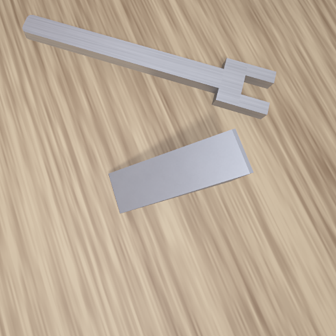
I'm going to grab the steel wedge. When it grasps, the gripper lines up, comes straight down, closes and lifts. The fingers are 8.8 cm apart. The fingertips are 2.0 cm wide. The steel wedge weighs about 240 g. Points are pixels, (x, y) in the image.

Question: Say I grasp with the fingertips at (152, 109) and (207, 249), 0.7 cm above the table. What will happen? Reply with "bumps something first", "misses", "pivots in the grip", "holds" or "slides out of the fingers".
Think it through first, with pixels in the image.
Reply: Way in: clear.
The fingers overlap it by 1.7 cm from their tips.
Width at the pads: 2.4 cm
Once gripped, the pads press on it head-on.
Weight: about 240 g
Center of mass: (188, 170), 0.5 cm horizontally from the middle of where it's gripped
The pads can hold that.
Answer: holds
